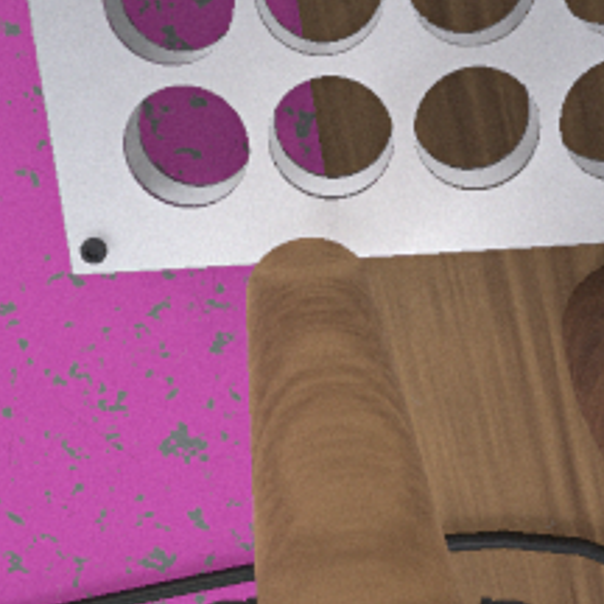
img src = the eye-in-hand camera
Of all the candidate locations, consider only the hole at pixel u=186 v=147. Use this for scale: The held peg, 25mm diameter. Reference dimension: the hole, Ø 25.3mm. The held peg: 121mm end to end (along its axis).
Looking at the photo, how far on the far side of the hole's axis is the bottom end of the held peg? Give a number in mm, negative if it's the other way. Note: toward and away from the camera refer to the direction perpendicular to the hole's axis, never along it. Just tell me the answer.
16.7
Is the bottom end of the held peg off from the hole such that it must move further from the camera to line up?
No
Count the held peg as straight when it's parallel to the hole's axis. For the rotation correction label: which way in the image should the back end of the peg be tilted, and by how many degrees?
Left, 7°
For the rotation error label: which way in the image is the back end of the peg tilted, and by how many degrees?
Right, 7°
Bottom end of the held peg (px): [309, 296]
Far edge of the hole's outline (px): [170, 205]
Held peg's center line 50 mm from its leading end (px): [329, 422]
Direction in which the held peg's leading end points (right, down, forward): [-0.11, -0.40, 0.91]
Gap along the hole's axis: 15.3 mm
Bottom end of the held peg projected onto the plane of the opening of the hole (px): [313, 270]
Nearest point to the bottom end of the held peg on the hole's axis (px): [174, 167]
